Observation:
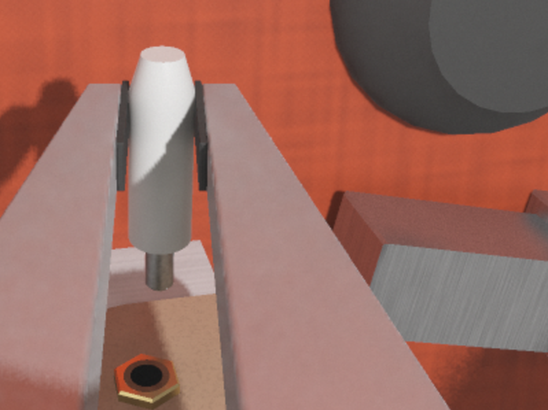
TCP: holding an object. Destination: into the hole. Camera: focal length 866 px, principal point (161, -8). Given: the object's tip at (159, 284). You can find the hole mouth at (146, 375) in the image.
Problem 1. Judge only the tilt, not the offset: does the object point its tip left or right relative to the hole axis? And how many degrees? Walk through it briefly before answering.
Tip at (159, 284)
30 mm back along its center line: (161, 145)
If it were straight, that would be at (158, 143)
The difference has a component of 2.3 px right
At about 5.47 px/mm, that's 2.3 / 5.47 = 0.4 mm
Its back end leans asin(0.4 / 30) = 1° that way, so its tip points left
Final answer: 1° left
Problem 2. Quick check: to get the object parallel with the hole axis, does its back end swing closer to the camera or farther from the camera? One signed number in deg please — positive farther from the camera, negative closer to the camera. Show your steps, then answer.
Tip at (159, 284)
30 mm back along its center line: (161, 145)
If it were straight, that would be at (158, 143)
The difference has a component of 2.4 px closer to the camera
At about 2.43 px/mm, that's 2.4 / 2.43 = 1.0 mm
Its back end leans asin(1.0 / 30) = 2° that way, so its tip points farther from the camera
Final answer: 2
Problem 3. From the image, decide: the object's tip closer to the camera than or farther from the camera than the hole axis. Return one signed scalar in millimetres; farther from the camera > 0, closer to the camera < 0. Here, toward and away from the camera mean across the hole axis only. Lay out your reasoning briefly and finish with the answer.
Tip at (159, 284), hole at (146, 375)
Gap along the axis ≈ 8.4 mm
Pushed straight in, it lands at (159, 322)
Its miss has a component of 53.1 px farther from the camera
Scale that way ≈ 3.58 px/mm
Offset = 53.1 / 3.58 = 14.8 mm
Final answer: 14.8
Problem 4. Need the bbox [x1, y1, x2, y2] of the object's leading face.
[149, 278, 169, 291]
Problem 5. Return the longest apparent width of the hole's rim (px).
32
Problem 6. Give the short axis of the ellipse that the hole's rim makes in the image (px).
22
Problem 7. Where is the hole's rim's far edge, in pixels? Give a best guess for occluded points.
(146, 364)
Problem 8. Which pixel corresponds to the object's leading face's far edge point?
(159, 278)
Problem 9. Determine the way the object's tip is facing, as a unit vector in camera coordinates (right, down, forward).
[-0.01, 0.95, 0.31]
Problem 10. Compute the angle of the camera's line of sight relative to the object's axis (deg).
53
